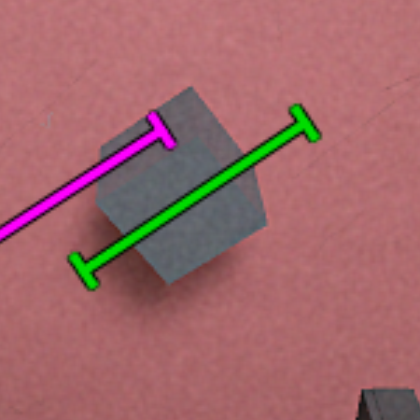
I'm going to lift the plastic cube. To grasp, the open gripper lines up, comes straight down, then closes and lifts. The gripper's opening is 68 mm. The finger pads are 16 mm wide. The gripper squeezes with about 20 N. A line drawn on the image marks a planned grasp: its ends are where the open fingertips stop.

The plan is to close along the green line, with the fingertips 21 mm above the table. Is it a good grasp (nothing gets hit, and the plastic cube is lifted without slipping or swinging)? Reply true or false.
true
